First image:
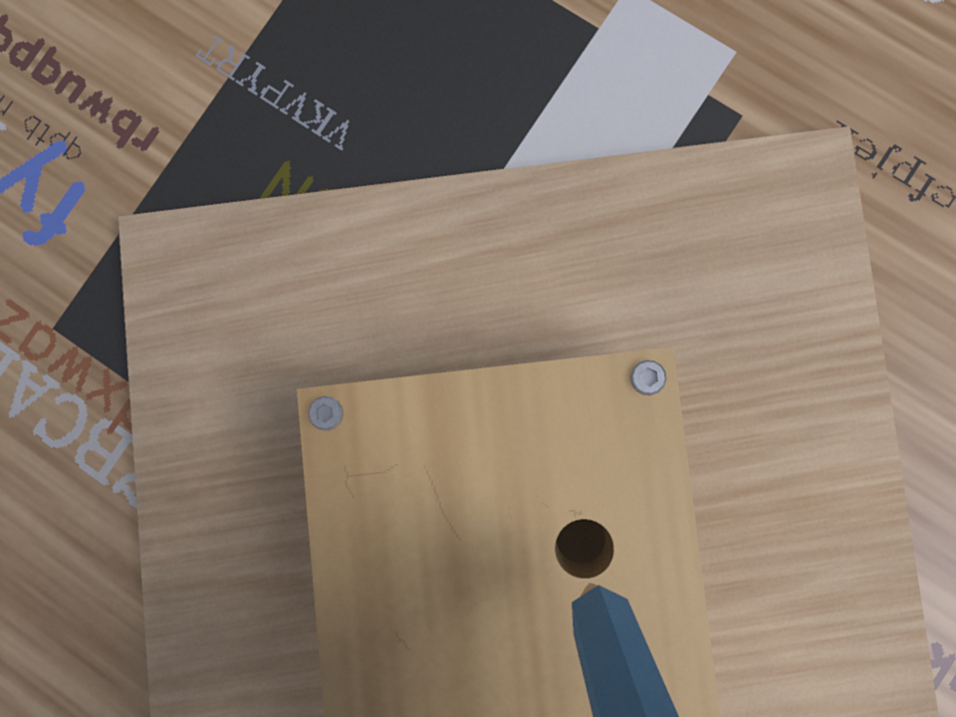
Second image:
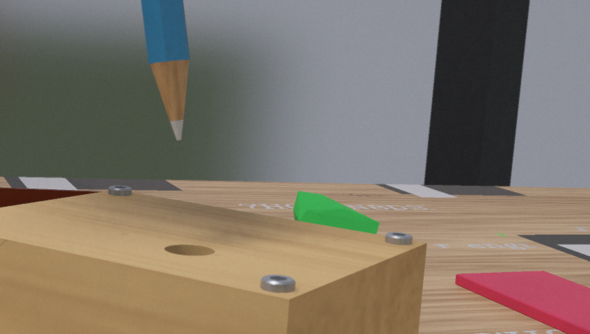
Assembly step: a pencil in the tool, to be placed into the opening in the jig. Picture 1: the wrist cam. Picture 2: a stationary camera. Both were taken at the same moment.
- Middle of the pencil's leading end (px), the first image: [590, 585]
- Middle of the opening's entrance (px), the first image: [584, 548]
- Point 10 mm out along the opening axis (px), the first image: [585, 551]
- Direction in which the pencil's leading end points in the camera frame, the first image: [0.01, -0.07, 1.00]
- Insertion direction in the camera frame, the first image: [0.08, 0.12, 0.99]
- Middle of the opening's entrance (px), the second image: [189, 250]
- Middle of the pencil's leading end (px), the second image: [178, 139]
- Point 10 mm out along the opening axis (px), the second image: [192, 205]
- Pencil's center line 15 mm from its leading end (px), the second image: [170, 71]
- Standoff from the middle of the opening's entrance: 24.0 mm
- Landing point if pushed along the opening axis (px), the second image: [172, 246]
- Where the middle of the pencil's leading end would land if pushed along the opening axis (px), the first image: [586, 574]
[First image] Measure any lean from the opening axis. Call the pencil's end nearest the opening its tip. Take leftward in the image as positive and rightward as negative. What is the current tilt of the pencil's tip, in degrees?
3.6°
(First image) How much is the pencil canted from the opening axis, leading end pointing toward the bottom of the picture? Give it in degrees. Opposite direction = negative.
-10.5
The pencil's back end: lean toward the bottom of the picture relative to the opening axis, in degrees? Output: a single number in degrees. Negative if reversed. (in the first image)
10.5
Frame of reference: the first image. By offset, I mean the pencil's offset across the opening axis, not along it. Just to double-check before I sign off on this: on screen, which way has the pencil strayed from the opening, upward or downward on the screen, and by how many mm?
Downward, 4.7 mm
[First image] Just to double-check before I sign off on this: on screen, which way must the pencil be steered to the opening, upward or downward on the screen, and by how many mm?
Upward, 4.7 mm
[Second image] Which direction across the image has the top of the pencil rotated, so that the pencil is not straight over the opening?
Left
